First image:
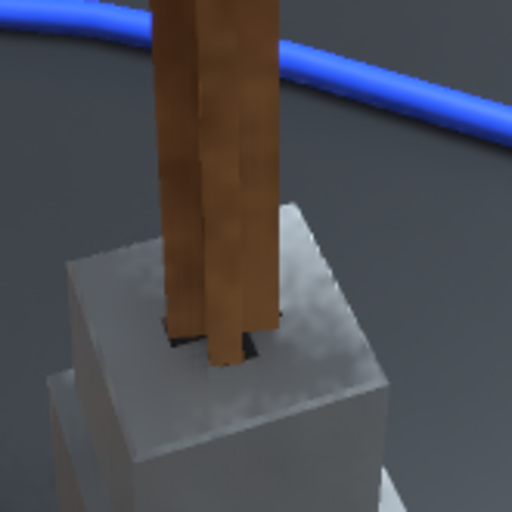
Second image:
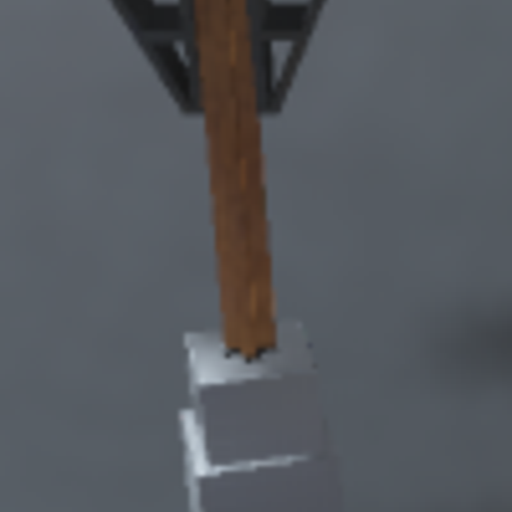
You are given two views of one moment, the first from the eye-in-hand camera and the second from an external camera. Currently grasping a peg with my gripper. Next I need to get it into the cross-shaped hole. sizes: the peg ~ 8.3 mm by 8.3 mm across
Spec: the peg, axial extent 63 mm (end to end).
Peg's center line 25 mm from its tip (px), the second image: (239,207)
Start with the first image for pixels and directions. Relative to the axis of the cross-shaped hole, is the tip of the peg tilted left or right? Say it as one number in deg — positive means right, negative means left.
1
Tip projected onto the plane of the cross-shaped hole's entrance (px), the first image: (222,328)
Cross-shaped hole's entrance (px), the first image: (221,317)
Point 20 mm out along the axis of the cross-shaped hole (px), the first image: (221,118)
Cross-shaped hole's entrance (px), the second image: (250,350)
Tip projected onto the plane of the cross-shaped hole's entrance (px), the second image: (250,347)
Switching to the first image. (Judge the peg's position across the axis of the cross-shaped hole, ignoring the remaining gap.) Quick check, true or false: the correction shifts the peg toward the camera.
False
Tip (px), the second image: (250,346)
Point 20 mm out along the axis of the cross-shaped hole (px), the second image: (239,238)
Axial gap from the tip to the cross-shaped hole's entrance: 0.3 mm
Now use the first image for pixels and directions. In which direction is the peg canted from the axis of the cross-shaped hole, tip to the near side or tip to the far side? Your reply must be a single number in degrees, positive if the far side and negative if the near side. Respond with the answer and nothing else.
-1
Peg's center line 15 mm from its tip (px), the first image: (218,175)
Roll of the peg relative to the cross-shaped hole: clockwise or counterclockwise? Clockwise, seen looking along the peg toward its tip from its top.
Clockwise
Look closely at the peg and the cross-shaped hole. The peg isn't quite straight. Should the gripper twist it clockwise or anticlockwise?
anticlockwise
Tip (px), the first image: (222,325)
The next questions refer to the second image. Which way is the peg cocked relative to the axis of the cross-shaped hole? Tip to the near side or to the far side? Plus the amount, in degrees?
2 deg to the far side
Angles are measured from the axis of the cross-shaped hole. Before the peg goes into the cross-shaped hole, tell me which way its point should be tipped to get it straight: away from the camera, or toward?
Toward
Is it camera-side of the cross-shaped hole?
No.
